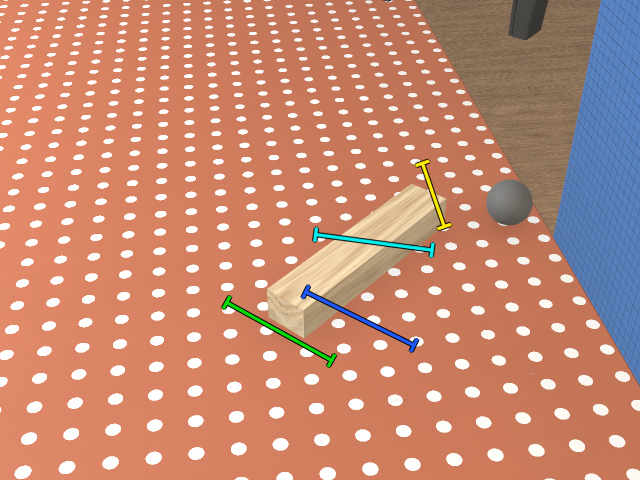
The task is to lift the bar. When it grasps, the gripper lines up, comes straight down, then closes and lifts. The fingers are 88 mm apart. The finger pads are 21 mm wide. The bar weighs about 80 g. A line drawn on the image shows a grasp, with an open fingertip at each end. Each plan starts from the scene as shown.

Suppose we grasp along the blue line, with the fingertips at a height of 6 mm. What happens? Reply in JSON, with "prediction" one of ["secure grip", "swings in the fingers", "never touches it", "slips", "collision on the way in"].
{"prediction": "collision on the way in"}

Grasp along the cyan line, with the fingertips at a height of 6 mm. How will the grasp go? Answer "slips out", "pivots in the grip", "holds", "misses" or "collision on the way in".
holds
